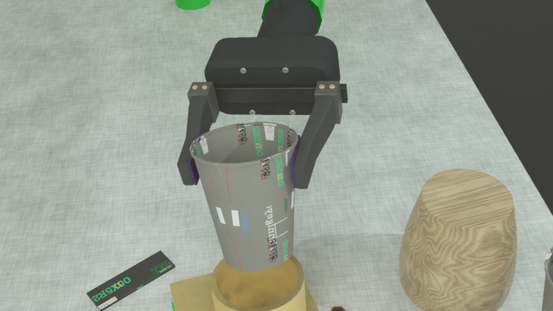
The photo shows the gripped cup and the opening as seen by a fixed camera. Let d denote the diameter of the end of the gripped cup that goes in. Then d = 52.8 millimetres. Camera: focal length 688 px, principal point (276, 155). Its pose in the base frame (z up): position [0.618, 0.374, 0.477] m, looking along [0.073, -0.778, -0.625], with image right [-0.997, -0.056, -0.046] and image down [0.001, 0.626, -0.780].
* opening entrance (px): (257, 277)
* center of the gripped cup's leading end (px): (258, 252)
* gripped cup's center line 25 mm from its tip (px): (254, 223)
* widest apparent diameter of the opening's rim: 82 px
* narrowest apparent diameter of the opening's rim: 58 px
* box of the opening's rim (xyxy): [216, 249, 298, 308]
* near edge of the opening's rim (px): (260, 307)
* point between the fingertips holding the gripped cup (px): (241, 175)
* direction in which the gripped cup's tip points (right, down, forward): [0.10, 0.91, 0.39]
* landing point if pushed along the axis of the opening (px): (260, 273)
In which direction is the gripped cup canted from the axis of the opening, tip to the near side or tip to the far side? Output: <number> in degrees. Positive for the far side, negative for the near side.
-12
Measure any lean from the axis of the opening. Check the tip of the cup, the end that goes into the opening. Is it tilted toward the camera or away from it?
Toward the camera
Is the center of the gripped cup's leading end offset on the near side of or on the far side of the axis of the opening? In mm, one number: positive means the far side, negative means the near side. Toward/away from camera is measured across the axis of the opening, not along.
4.3
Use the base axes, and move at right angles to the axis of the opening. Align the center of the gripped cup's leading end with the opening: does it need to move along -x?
no
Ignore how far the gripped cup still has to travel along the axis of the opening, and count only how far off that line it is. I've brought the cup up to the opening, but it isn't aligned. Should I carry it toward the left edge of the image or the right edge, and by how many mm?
The left edge, 3.2 mm
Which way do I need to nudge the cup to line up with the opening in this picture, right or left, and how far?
Left, 3.2 mm
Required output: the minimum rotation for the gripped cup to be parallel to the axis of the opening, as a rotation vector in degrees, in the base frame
[-11, -3, 0]
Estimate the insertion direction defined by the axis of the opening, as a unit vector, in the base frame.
[-0.03, 0.07, -1.00]
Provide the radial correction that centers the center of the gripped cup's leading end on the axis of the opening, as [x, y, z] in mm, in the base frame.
[2.5, 4.7, 0.3]
